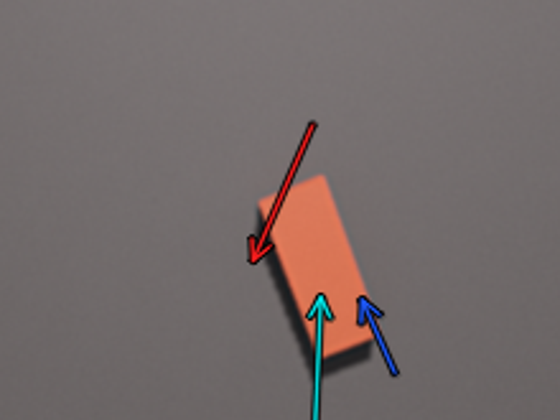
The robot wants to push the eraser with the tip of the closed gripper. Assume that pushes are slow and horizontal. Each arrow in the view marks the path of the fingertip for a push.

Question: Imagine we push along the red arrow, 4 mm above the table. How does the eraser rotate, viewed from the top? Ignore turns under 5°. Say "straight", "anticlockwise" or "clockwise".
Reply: anticlockwise
